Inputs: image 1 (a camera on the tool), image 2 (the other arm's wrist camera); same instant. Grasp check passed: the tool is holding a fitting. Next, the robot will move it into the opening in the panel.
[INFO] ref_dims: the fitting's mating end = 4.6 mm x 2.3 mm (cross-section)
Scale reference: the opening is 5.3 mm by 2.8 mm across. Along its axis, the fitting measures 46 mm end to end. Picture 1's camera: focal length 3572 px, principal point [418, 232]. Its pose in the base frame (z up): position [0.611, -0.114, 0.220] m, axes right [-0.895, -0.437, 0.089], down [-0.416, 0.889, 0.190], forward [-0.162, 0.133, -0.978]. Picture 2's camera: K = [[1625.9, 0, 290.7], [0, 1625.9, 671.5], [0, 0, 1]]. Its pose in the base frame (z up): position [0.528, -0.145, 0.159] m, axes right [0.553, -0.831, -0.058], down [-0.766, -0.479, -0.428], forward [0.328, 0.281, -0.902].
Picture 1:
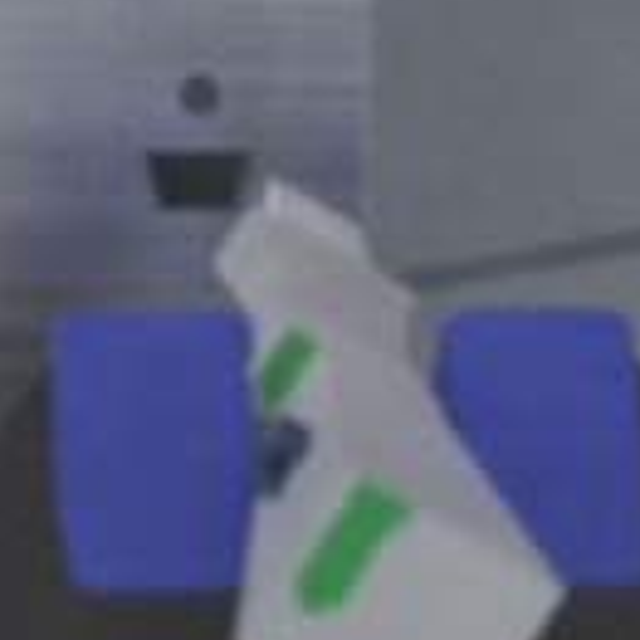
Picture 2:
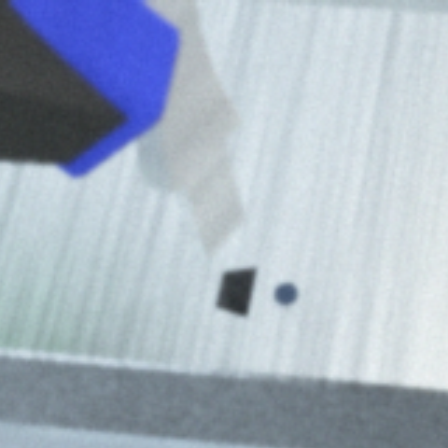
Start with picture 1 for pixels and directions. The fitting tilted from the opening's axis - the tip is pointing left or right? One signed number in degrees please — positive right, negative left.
-1

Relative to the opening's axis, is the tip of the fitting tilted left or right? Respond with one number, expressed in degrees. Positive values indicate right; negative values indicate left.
-1

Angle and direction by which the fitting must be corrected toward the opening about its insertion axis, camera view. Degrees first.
30° counterclockwise

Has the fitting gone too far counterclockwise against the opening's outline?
No

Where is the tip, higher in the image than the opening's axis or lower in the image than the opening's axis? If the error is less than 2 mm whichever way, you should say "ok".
ok

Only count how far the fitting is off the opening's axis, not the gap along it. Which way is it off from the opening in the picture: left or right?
Right

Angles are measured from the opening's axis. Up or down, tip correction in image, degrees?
Down 6°

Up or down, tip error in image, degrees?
Up 6°
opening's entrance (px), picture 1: [198, 180]
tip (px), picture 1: [300, 221]
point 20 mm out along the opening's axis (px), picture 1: [212, 263]
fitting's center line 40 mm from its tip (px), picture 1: [383, 550]
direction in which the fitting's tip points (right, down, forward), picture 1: [-0.10, -0.28, 0.95]
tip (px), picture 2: [216, 234]
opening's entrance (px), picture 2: [235, 290]
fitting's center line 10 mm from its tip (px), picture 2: [187, 139]
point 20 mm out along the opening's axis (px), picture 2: [211, 112]
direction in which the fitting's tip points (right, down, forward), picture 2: [0.16, 0.42, 0.89]
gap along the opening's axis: 11.9 mm
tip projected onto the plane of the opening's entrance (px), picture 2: [230, 332]
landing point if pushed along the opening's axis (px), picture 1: [286, 175]
